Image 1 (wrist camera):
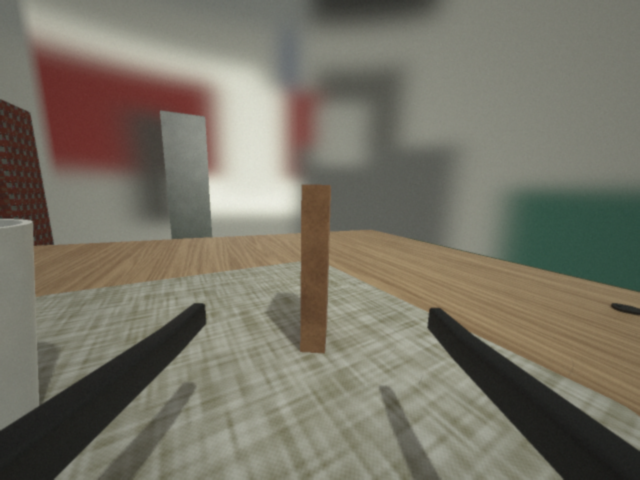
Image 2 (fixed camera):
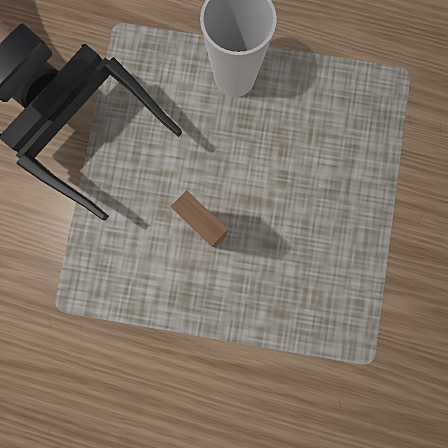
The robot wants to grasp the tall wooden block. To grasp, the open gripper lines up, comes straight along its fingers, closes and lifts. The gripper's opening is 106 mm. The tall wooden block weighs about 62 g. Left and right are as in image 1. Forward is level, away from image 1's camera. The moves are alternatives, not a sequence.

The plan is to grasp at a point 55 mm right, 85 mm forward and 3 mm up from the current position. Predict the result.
A finger hits the tall wooden block on the way in.

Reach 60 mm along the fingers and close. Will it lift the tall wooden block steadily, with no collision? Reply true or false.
true

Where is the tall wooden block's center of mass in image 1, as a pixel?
(316, 265)

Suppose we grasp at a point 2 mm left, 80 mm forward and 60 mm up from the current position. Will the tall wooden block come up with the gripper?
Yes

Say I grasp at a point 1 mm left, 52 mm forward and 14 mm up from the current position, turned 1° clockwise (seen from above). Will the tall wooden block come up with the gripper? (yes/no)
no

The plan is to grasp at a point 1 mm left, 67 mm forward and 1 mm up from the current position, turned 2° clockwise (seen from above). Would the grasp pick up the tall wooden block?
Yes

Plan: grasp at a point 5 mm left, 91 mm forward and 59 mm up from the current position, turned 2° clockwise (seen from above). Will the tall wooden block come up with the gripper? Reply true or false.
true

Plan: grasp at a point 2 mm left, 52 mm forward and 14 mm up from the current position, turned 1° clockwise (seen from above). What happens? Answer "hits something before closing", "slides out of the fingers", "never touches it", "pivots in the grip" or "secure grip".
never touches it

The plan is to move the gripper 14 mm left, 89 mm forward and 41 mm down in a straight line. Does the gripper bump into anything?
Yes
